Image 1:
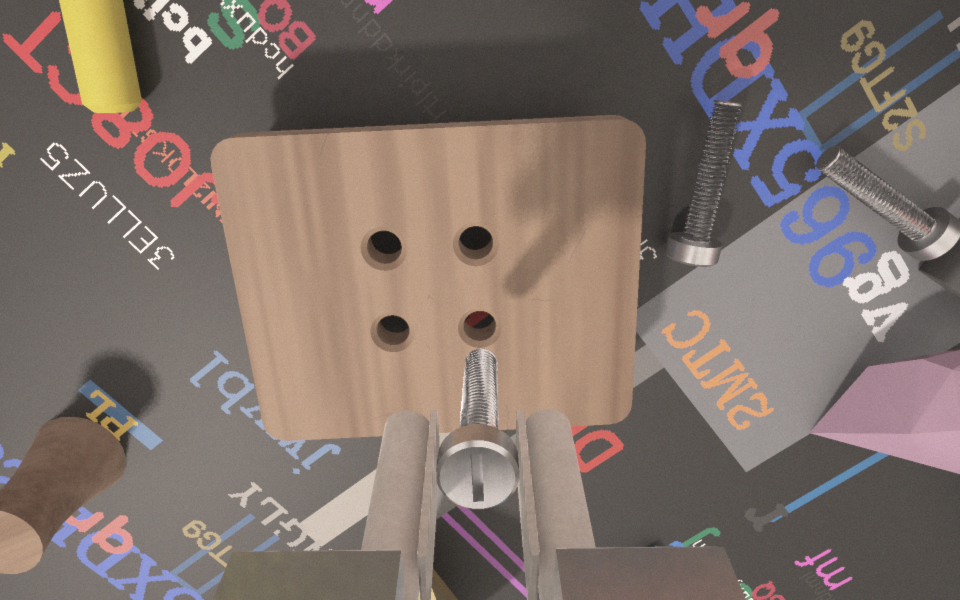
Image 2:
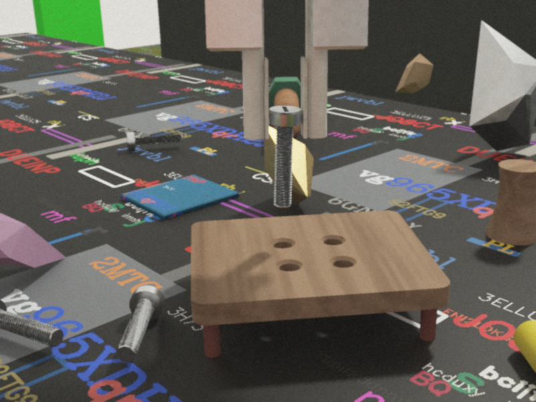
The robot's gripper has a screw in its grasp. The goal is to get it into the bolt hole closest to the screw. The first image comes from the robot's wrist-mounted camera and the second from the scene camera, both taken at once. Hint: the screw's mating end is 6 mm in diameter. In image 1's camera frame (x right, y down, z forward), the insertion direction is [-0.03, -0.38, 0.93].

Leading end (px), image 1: (481, 362)
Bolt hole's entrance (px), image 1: (479, 328)
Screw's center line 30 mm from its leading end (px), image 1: (477, 463)
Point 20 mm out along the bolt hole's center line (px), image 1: (482, 376)
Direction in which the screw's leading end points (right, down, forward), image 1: [0.02, -0.38, 0.92]
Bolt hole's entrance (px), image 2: (282, 243)
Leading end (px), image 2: (282, 204)
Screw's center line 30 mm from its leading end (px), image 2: (285, 119)
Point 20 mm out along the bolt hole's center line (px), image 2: (281, 189)
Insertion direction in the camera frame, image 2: [0.02, 0.94, 0.35]
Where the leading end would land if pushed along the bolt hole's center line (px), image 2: (283, 242)
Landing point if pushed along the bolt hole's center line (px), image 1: (479, 329)
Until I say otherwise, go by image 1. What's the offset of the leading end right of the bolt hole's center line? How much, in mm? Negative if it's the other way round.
-0.2
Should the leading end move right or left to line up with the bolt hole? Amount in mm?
Right, 0.2 mm
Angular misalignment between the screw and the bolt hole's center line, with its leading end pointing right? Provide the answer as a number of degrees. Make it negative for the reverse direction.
+2.5
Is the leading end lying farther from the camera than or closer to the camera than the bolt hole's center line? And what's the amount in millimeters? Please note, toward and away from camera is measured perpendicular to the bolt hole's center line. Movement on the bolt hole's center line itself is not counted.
Farther, 0.3 mm
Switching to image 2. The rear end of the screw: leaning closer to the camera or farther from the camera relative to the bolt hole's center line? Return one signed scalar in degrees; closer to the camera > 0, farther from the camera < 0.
-0.4
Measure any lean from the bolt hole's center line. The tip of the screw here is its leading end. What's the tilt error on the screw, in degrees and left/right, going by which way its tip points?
2.4° left
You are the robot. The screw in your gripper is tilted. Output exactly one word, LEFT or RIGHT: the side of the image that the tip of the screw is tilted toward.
LEFT
